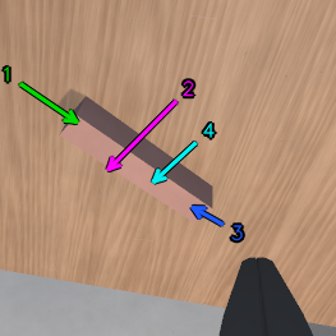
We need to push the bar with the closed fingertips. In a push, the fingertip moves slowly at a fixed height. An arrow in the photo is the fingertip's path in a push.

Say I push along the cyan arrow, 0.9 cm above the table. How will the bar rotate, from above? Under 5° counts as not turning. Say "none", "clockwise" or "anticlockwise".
clockwise
